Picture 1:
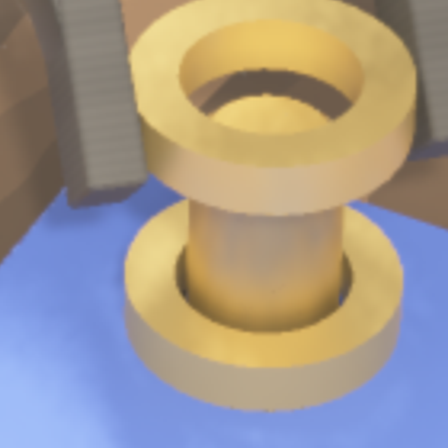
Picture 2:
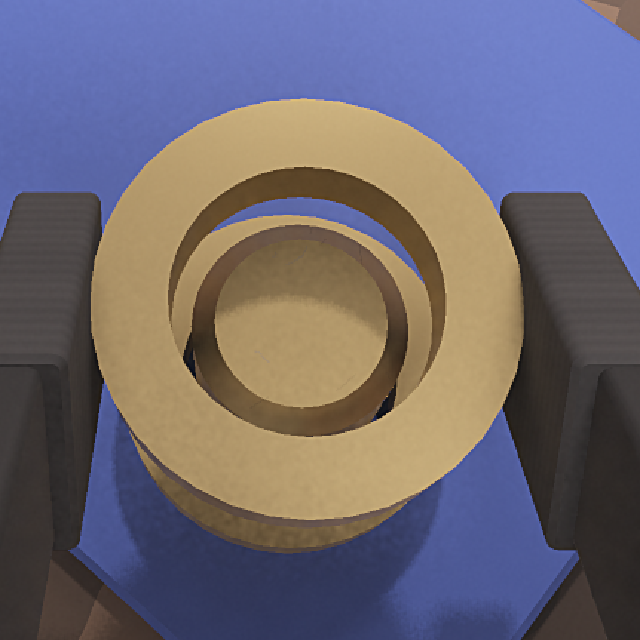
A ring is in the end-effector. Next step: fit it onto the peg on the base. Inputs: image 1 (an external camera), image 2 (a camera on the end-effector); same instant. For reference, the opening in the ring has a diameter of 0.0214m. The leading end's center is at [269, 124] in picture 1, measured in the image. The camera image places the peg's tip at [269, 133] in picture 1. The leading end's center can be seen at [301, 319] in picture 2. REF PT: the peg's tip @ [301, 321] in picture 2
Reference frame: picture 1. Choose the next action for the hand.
It's lined up and straight, so slide it straight on.
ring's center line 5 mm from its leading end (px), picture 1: [270, 90]
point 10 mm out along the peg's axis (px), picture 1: [271, 64]
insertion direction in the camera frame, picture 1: [0.01, 0.79, 0.61]
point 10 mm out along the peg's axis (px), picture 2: [308, 289]
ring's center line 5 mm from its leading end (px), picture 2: [305, 303]
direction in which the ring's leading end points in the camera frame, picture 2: [0.00, 0.34, 0.94]
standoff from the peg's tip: 1.2 mm
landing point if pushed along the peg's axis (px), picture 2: [300, 323]
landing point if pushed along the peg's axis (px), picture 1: [269, 133]
